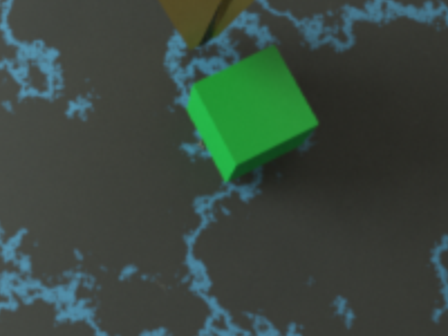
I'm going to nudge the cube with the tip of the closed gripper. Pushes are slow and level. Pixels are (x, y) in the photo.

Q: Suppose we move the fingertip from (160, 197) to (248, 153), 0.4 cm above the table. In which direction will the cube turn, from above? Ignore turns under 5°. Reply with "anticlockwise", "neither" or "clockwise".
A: anticlockwise

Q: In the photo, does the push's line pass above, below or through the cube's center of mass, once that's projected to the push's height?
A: Below it
